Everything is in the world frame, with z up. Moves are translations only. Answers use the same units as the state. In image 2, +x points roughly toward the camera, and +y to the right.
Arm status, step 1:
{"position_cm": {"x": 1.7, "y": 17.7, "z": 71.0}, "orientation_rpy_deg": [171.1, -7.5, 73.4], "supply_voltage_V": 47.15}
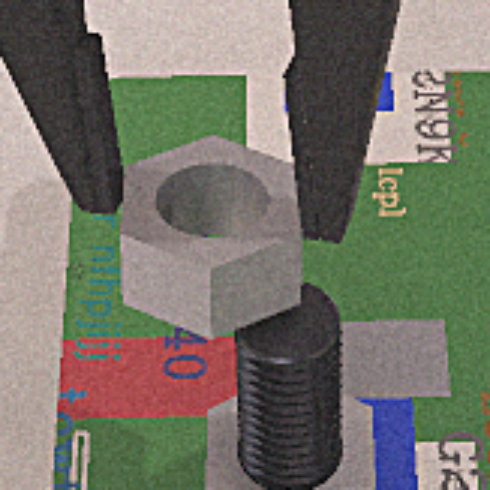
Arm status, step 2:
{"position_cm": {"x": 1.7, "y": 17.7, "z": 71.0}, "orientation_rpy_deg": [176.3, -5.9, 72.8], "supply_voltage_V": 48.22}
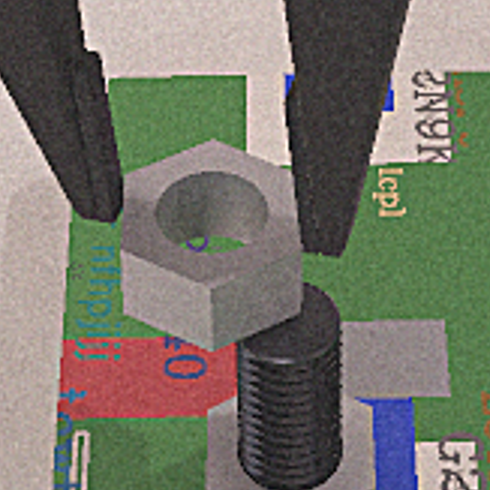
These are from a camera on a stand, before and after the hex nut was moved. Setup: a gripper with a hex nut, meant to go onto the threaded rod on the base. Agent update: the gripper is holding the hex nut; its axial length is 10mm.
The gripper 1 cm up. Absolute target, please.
{"x": 1.7, "y": 17.7, "z": 72.0}
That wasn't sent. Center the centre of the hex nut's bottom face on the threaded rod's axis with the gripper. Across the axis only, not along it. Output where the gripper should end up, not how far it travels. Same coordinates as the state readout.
{"x": 2.2, "y": 18.5, "z": 71.0}
